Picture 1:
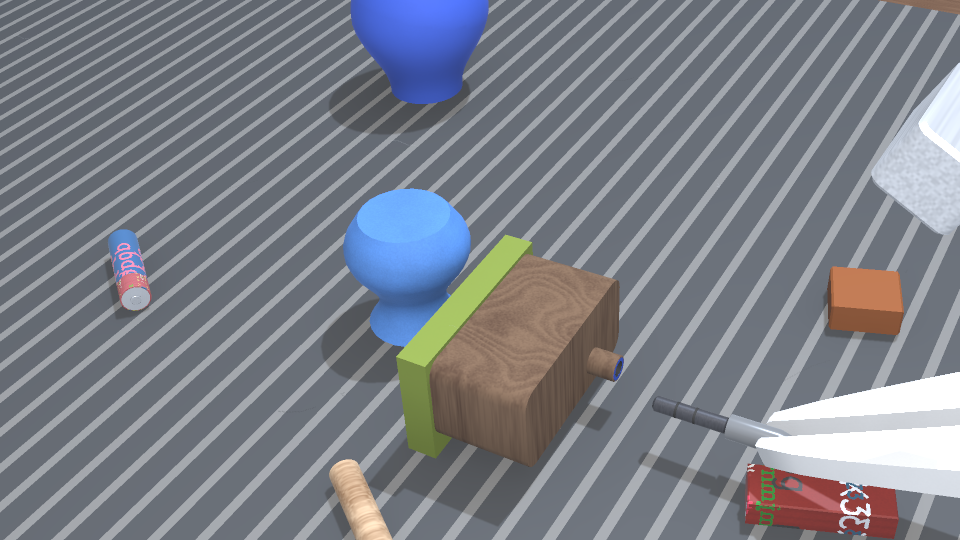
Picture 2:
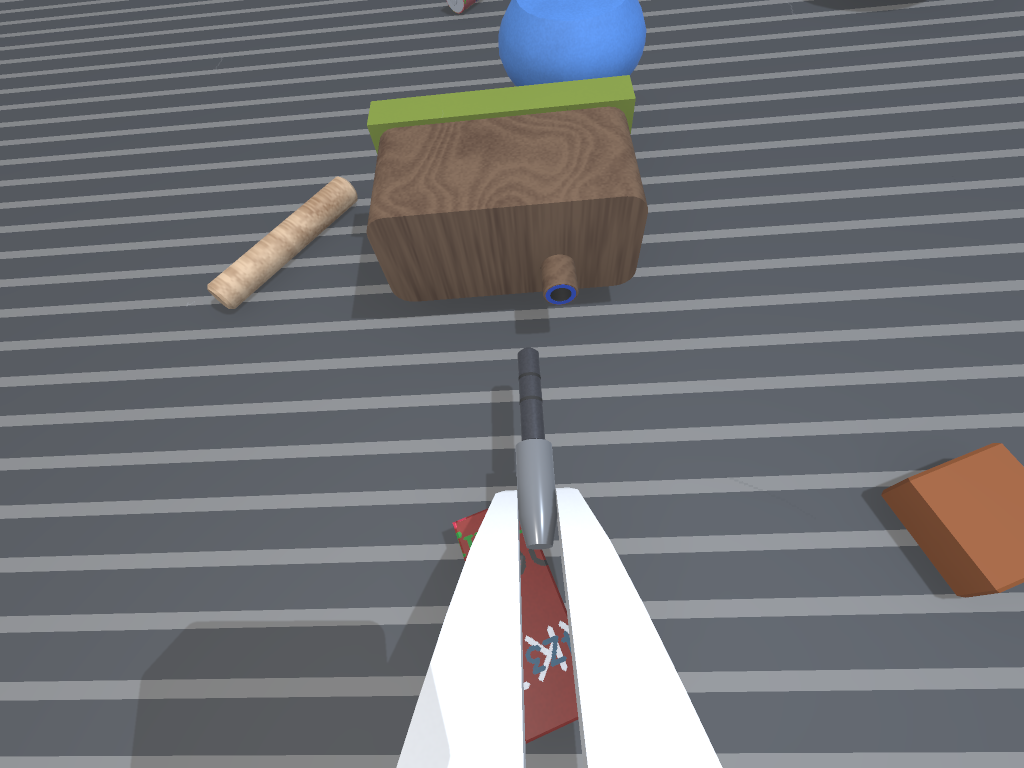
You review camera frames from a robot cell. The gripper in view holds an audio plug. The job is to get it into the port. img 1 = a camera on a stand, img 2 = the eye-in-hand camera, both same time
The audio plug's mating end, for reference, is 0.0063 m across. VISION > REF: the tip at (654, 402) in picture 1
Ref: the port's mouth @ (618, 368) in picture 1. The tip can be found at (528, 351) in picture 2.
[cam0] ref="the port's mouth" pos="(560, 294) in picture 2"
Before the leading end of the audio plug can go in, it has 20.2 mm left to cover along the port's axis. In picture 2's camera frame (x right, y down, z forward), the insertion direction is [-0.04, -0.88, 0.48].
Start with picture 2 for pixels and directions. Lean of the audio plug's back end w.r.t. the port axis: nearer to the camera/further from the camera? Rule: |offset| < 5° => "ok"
ok

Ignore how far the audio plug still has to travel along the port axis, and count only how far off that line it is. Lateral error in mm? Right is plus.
-11 mm

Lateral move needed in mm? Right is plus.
11 mm
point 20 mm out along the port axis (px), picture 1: (665, 384)
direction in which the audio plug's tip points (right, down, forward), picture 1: [-0.87, -0.25, 0.44]
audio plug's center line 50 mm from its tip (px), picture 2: (538, 522)
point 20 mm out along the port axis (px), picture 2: (566, 348)
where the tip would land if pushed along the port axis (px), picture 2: (524, 297)
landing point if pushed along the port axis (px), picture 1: (606, 386)
